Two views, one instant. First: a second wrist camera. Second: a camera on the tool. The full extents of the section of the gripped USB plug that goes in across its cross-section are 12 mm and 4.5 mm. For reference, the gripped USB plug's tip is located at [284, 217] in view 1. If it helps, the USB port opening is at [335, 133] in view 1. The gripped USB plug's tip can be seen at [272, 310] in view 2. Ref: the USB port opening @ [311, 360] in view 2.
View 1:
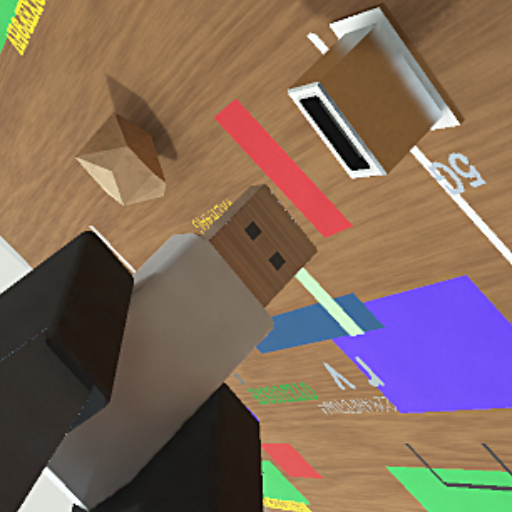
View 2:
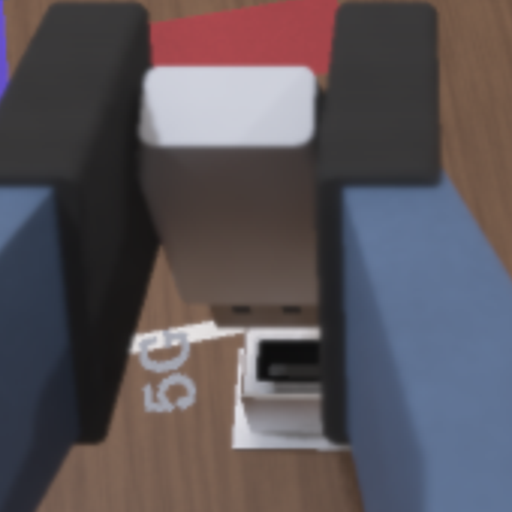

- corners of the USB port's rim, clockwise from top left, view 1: [298, 99], [318, 94], [372, 168], [351, 170]
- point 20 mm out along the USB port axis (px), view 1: [238, 232]
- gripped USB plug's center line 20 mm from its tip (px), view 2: [255, 233]
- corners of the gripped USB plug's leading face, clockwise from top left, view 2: [218, 290], [327, 290], [326, 329], [215, 329]
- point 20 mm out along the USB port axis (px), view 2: [300, 294]
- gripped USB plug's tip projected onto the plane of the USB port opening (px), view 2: [281, 352]
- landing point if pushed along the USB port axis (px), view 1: [346, 154]
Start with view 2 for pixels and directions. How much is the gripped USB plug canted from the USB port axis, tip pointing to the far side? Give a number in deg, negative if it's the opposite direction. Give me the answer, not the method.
0.0
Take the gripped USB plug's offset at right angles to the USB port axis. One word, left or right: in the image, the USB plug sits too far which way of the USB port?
left
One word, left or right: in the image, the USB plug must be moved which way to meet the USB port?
right
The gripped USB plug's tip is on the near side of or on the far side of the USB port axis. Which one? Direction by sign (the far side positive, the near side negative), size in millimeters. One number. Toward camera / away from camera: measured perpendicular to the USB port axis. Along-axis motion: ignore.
1.7
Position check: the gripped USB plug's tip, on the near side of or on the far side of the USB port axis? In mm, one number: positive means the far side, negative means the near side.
1.7
